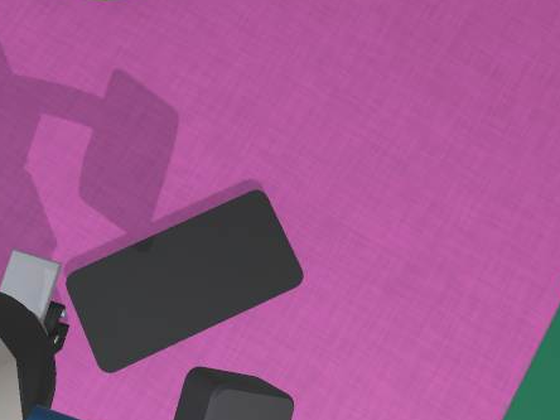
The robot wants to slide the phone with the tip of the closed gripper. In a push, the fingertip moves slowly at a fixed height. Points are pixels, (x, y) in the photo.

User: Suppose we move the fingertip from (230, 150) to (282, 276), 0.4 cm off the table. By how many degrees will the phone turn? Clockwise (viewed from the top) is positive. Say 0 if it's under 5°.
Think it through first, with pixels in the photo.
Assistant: In the photo, it goes mostly down.
The center of mass is at (185, 279).
The push's line passes right of the center of mass.
Pushing down, right of the center of mass, turns it clockwise.
Answer: 38
